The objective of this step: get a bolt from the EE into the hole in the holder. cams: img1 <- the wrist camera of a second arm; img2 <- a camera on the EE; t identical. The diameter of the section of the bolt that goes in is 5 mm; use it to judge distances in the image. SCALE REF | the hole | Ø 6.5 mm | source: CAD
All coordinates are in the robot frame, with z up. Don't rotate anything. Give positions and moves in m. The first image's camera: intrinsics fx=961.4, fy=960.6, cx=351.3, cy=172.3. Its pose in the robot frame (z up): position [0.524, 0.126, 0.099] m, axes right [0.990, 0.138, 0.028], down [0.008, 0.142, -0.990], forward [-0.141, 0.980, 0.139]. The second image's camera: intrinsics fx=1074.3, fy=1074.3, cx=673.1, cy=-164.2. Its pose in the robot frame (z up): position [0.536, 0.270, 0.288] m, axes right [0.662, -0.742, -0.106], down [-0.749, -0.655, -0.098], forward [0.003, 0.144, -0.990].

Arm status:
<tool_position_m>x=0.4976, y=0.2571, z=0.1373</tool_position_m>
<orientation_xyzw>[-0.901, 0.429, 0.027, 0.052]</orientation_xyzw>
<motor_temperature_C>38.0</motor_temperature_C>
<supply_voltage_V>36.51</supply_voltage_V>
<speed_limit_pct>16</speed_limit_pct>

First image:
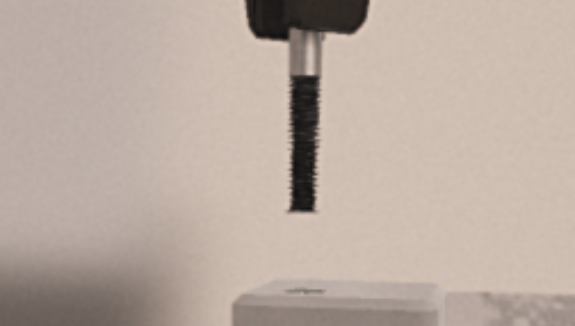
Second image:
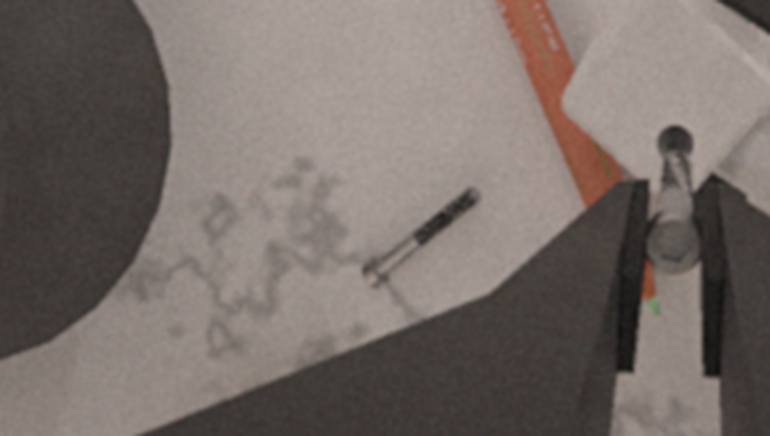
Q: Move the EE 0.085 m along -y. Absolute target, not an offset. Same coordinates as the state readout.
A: x=0.4976, y=0.1721, z=0.1373
